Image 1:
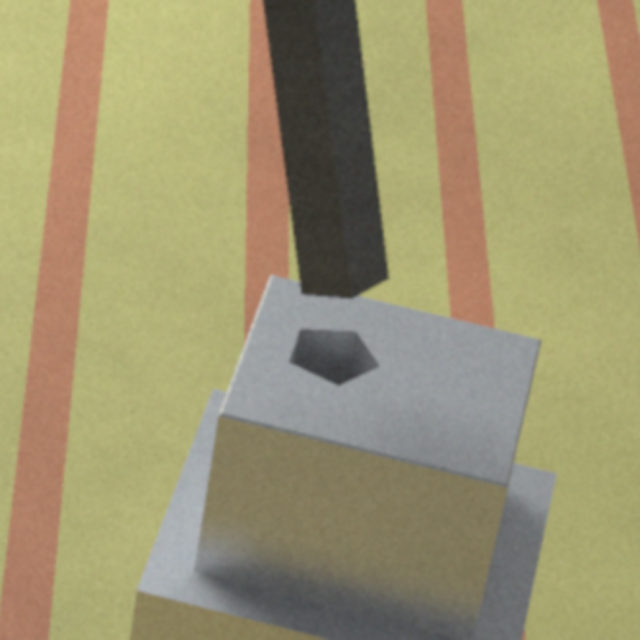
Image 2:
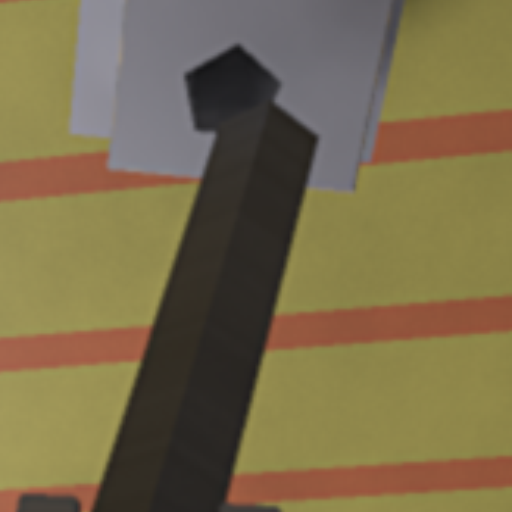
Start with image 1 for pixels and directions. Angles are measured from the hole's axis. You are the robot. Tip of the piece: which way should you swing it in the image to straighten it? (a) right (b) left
b
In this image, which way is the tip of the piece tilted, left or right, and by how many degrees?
Right, 16.0 degrees
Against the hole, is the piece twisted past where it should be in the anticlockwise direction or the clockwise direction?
anticlockwise
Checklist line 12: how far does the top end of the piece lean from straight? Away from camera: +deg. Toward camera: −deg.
12.1°
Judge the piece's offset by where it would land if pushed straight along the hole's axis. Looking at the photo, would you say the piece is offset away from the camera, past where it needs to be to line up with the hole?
No
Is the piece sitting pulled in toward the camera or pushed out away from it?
Pulled in toward the camera, 4.2 mm.
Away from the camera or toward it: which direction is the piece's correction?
Away from the camera.
